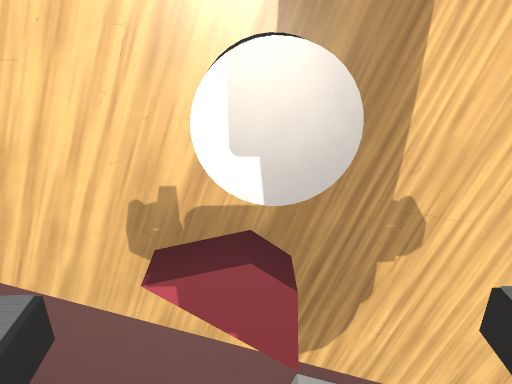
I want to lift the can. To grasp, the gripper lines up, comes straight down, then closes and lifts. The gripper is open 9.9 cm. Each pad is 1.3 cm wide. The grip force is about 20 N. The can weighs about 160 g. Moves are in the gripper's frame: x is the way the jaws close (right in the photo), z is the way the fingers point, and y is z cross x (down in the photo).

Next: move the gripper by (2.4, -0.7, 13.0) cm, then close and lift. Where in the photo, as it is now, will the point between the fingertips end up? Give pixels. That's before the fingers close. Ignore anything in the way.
(301, 128)

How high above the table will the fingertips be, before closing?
2.3 cm

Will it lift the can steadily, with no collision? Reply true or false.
false
